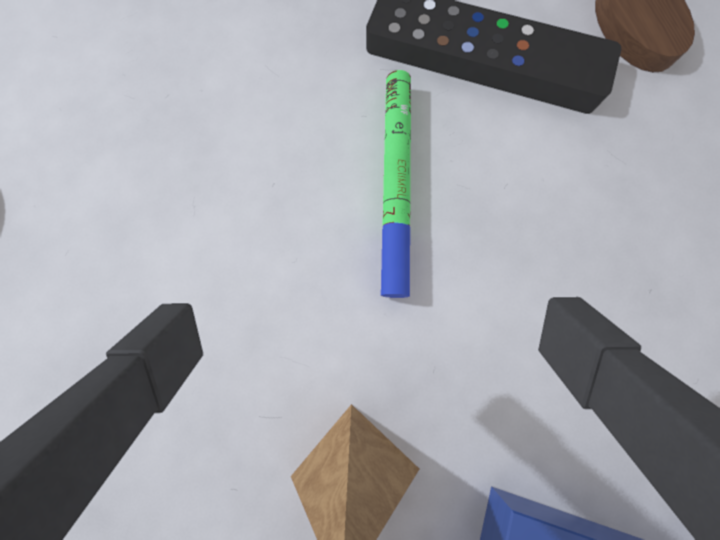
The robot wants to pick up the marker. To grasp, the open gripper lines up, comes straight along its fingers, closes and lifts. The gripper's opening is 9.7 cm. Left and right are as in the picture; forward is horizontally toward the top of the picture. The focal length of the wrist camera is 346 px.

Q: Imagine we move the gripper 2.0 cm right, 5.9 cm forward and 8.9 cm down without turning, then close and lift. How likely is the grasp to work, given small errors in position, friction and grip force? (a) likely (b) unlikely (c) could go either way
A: a

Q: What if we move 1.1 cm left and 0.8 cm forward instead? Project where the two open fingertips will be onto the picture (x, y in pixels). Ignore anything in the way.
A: [165, 302] and [501, 297]

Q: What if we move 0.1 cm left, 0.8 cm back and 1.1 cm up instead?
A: [170, 361] and [563, 356]

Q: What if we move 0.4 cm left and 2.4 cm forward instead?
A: [193, 248] and [518, 241]

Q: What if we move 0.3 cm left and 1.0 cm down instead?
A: [205, 331] and [518, 327]
